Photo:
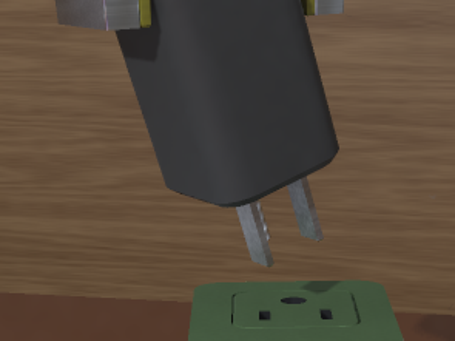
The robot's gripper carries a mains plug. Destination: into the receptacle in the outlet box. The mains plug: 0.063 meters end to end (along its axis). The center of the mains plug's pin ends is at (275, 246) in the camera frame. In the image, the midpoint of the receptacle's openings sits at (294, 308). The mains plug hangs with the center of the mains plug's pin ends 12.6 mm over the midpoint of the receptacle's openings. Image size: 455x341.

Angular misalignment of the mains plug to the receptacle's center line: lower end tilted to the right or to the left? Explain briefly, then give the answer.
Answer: Lower end at (275, 246)
30 mm back along its center line: (235, 111)
If it were straight, that would be at (273, 101)
The difference has a component of 38.0 px to the left
At about 4.99 px/mm, that's 38.0 / 4.99 = 7.6 mm
Its top leans asin(7.6 / 30) = 15° that way, so its lower end points to the right
Answer: right
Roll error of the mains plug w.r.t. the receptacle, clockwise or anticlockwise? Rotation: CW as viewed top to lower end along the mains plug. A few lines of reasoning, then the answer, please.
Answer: Across its lower end, its midline runs from (247, 260) to (302, 232)
Matched to the receptacle, that would run from (242, 255) to (307, 237)
So it's rolled about 31° anticlockwise
Answer: anticlockwise
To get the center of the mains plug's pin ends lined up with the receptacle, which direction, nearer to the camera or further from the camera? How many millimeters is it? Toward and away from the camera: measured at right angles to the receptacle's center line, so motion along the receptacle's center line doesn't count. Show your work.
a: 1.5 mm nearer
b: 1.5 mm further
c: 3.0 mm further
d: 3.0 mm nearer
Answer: Lower end at (275, 246), receptacle at (294, 308)
Gap along the axis ≈ 12.6 mm
Pushed straight in, it lands at (275, 304)
Its miss has a component of 3.9 px further from the camera
Scale that way ≈ 1.29 px/mm
Offset = 3.9 / 1.29 = 3.0 mm
Answer: d
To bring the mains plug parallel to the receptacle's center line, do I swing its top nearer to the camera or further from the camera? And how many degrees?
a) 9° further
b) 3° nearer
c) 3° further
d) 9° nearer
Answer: a
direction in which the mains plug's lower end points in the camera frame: [0.25, 0.85, 0.47]
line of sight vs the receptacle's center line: 74°
